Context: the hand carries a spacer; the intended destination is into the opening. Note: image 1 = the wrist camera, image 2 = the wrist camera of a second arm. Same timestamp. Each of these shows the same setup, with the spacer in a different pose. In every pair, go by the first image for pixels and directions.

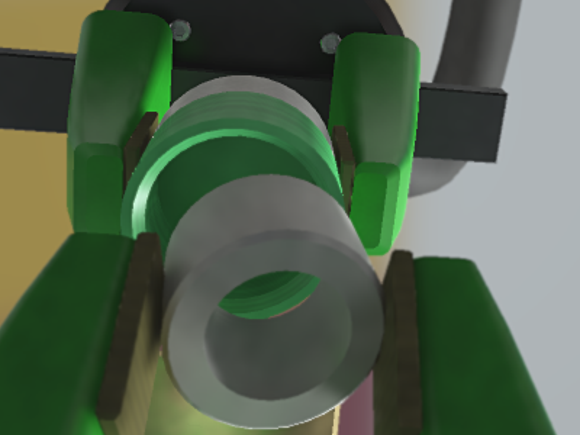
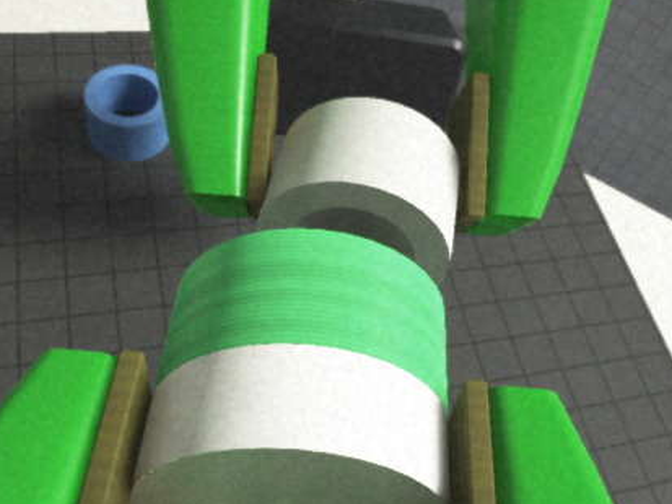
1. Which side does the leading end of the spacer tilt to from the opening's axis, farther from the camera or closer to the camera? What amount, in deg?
0 degrees
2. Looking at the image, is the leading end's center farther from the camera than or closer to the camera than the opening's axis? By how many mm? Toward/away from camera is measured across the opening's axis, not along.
1 mm farther
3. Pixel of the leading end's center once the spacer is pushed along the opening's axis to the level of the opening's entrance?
(265, 231)

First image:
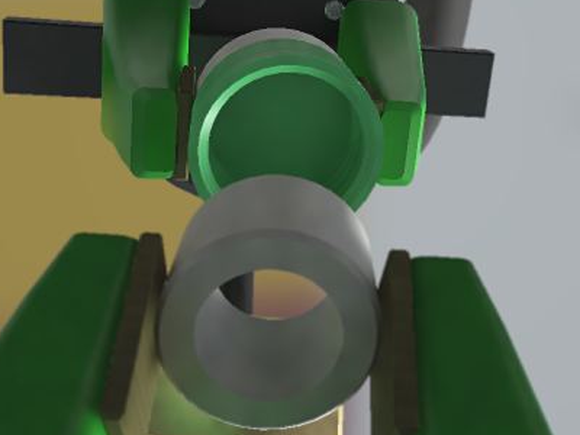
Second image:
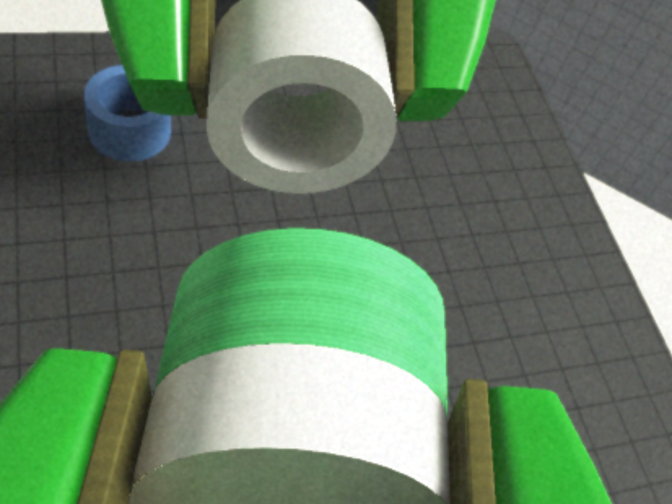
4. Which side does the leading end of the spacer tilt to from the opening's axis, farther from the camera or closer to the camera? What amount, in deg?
1 degree farther
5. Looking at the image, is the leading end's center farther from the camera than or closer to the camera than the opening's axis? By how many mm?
6 mm farther
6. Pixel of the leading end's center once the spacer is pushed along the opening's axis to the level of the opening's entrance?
(263, 192)

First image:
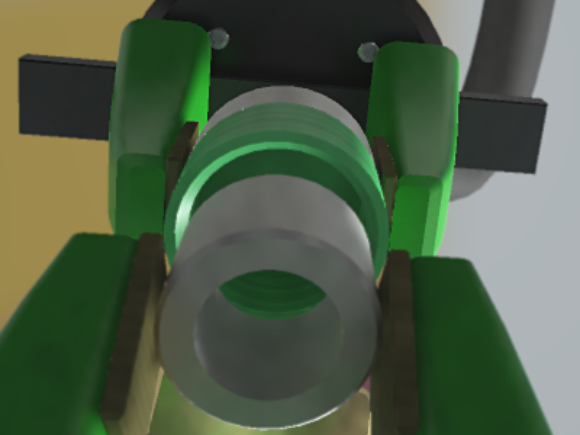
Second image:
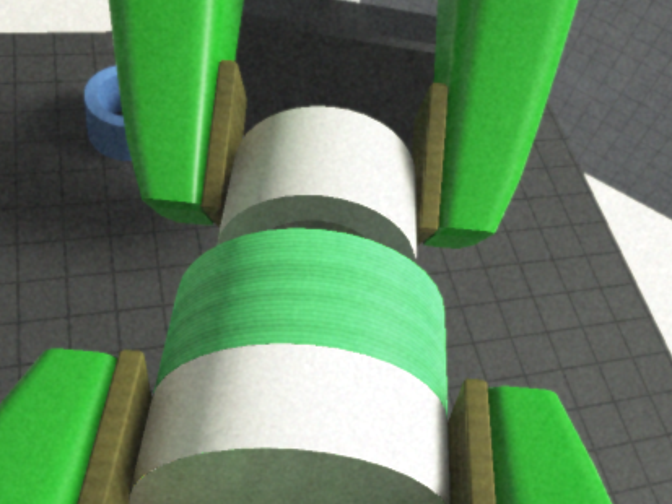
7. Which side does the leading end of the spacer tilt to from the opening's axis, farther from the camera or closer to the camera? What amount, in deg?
0 degrees
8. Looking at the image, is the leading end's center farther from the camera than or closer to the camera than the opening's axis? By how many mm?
0 mm
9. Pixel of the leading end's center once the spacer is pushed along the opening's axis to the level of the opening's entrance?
(277, 237)

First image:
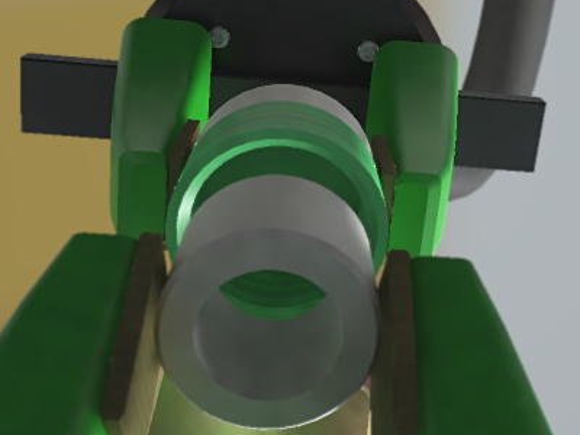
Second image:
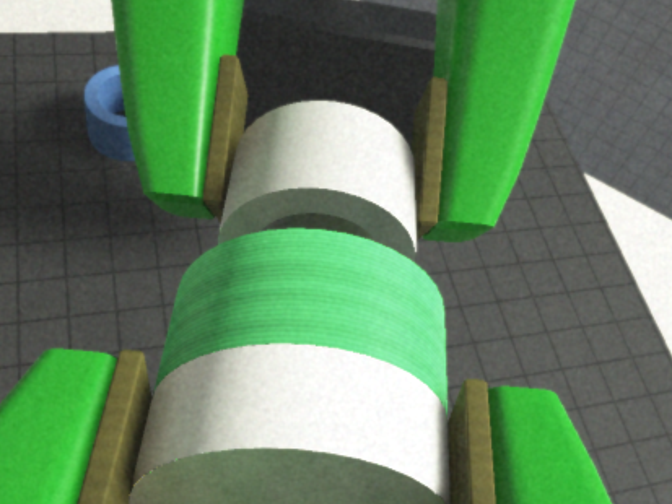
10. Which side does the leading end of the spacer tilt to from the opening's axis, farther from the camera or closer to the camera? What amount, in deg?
0 degrees
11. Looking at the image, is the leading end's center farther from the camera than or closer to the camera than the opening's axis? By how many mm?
0 mm
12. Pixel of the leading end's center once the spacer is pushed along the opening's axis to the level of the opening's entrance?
(277, 234)

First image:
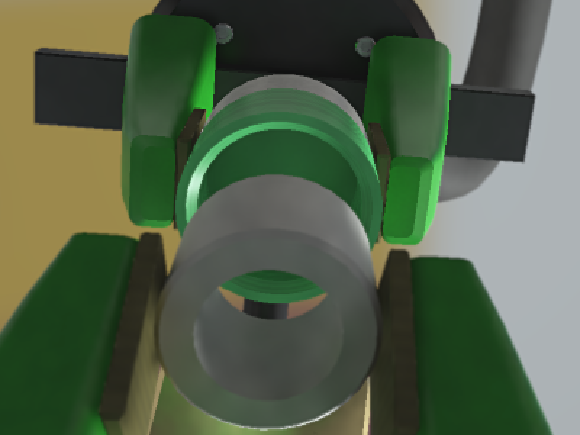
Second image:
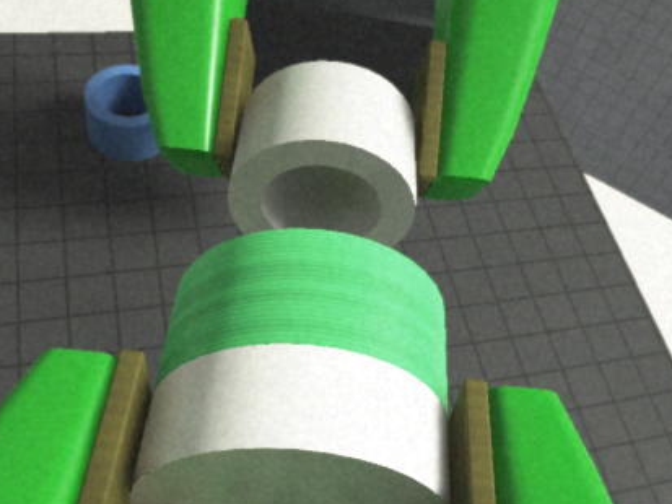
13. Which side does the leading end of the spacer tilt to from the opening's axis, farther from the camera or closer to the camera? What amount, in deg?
0 degrees
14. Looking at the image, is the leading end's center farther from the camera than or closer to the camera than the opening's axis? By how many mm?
0 mm
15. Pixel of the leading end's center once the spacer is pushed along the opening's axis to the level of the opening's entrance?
(279, 210)

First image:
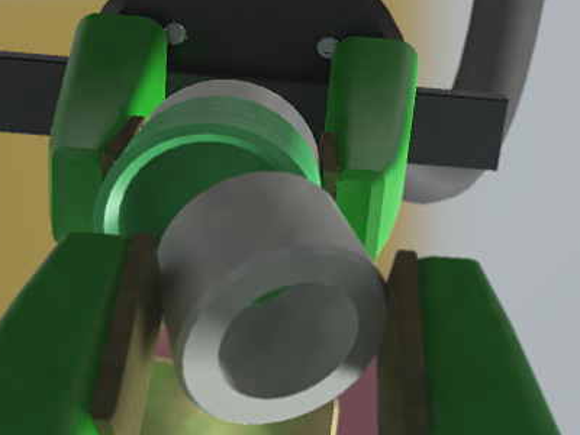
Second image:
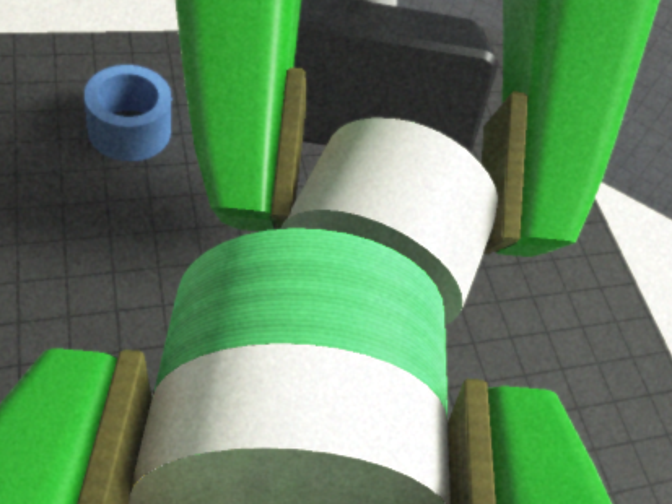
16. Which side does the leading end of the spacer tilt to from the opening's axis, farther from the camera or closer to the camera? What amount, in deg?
6 degrees closer
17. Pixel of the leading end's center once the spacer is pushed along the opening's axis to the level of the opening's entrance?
(257, 231)
